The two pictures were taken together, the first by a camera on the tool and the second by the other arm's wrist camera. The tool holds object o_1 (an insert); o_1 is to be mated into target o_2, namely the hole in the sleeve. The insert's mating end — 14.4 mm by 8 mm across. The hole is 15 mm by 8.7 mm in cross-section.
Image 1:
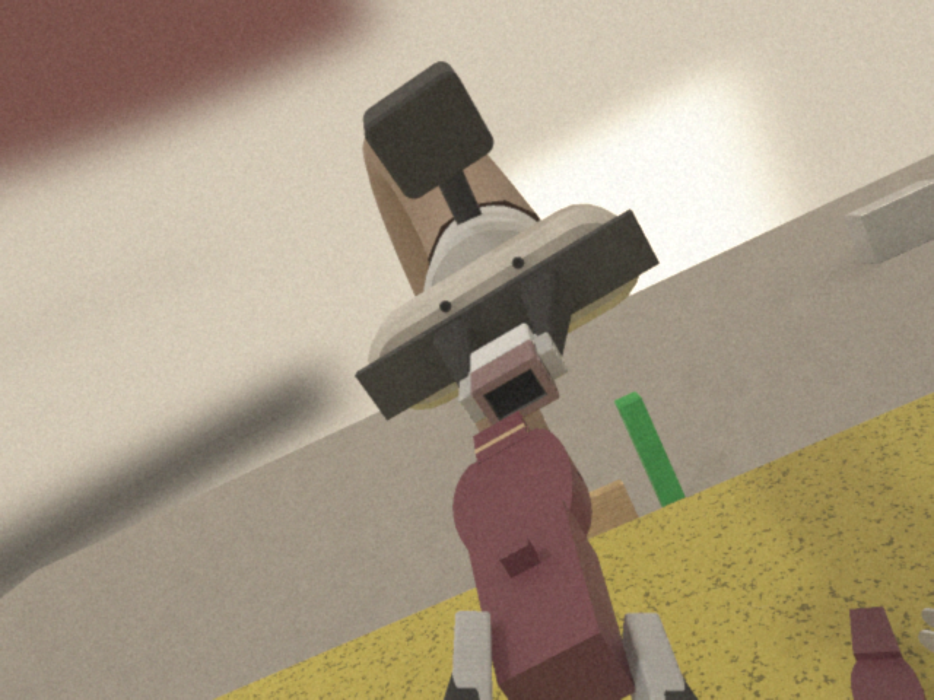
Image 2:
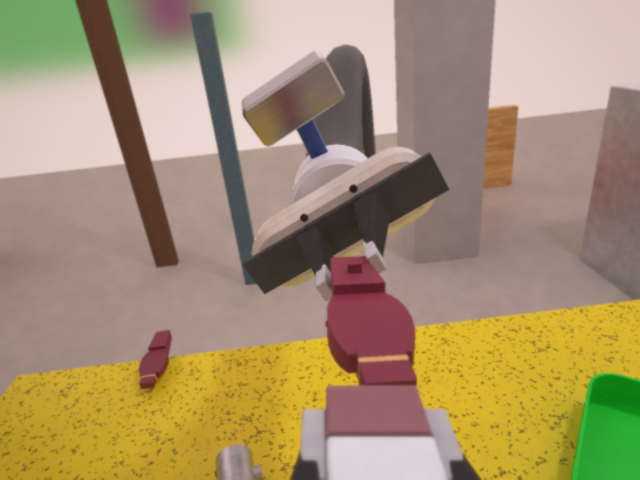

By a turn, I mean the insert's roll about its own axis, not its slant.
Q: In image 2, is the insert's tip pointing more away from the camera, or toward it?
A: toward
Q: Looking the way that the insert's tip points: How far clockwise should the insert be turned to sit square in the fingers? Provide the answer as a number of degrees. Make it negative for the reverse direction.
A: 30
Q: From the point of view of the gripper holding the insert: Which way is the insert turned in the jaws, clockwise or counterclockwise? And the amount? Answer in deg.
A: counterclockwise, 30°
